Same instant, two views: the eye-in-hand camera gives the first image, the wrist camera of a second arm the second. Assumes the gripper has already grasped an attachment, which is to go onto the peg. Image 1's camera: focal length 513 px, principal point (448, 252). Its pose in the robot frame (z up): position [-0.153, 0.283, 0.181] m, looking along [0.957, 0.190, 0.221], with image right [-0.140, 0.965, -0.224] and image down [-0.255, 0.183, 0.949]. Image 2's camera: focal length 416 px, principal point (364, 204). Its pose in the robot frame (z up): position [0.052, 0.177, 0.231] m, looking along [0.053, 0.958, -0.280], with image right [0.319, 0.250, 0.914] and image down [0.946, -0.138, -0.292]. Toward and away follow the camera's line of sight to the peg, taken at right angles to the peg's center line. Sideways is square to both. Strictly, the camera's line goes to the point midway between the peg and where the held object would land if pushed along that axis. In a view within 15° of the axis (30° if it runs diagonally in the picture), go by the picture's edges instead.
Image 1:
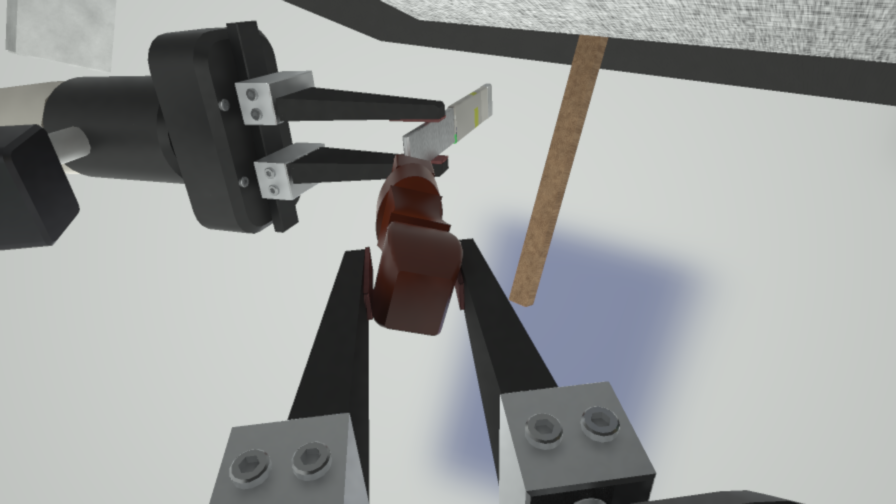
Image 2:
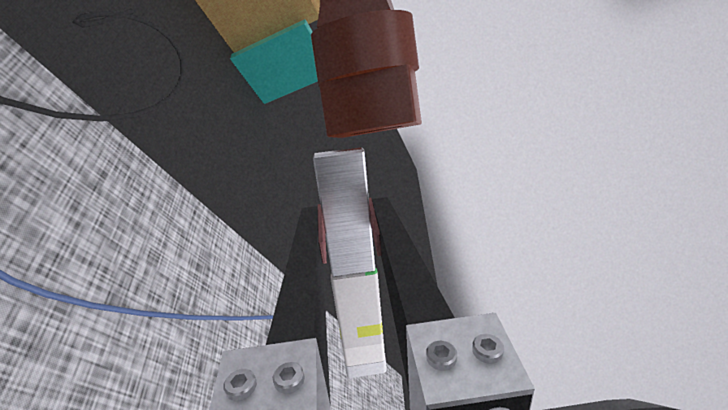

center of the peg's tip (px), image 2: (338, 151)
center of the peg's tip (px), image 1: (406, 156)
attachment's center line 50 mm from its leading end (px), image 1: (412, 246)
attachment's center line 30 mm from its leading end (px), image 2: (360, 27)
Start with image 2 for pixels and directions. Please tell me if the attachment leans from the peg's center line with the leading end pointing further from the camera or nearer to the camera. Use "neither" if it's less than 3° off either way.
nearer
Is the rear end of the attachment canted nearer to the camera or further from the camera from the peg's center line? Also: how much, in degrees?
further, 27°
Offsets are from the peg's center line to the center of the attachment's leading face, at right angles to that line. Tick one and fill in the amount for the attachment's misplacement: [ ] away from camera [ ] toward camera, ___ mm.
Away from camera, 1 mm
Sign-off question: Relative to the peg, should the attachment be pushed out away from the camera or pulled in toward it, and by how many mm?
In toward the camera, 1 mm
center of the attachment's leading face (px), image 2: (375, 130)
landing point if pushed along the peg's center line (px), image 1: (411, 186)
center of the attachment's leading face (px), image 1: (405, 191)
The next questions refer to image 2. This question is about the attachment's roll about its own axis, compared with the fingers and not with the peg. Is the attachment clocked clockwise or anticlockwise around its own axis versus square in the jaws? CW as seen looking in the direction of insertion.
clockwise
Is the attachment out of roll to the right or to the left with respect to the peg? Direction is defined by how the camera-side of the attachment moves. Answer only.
left
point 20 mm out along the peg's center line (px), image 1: (382, 173)
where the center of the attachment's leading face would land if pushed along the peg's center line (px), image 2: (376, 145)
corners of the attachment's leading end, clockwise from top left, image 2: (326, 136), (416, 121), (422, 124), (340, 138)
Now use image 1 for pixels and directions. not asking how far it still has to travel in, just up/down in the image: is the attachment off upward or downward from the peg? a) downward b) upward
a
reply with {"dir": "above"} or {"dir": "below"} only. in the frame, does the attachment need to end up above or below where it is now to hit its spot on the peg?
{"dir": "above"}
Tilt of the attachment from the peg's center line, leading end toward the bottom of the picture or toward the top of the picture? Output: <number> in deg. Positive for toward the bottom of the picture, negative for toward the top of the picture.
-14
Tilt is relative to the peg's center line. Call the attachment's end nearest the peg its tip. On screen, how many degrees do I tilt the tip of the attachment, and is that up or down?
14°, down
